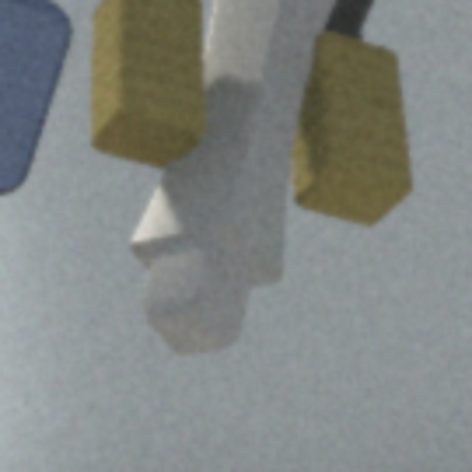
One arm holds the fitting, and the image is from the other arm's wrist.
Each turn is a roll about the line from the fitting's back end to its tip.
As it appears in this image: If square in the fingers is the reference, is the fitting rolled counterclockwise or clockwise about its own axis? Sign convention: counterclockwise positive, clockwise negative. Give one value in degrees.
-30
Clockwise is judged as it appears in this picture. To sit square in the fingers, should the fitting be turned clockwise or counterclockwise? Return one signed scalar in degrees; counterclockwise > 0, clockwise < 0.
30
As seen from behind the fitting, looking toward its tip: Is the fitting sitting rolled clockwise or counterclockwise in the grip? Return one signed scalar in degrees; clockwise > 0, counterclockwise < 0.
-30
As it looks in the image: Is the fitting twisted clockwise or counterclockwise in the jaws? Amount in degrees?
30 degrees clockwise
